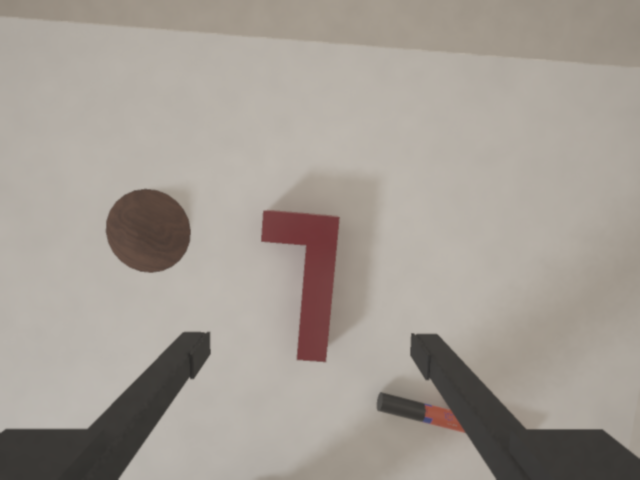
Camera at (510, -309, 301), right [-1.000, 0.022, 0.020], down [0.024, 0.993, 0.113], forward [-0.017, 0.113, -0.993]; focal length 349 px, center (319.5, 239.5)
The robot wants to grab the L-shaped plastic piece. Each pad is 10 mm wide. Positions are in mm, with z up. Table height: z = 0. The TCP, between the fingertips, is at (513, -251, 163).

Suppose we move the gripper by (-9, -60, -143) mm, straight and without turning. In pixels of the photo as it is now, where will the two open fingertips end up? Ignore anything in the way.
(269, 197) and (372, 199)

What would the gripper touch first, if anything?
Nothing

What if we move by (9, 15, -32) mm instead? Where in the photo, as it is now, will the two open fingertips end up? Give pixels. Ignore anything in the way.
(212, 346) and (375, 347)

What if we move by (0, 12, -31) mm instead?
(230, 339) and (393, 340)

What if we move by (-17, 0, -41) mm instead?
(265, 310) and (420, 311)

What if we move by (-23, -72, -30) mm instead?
(270, 169) and (441, 172)

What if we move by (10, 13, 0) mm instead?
(188, 372) and (386, 373)

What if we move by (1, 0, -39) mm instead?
(230, 311) and (387, 313)

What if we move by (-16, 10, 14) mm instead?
(243, 382) and (460, 383)

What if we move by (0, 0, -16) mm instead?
(220, 329) and (400, 330)
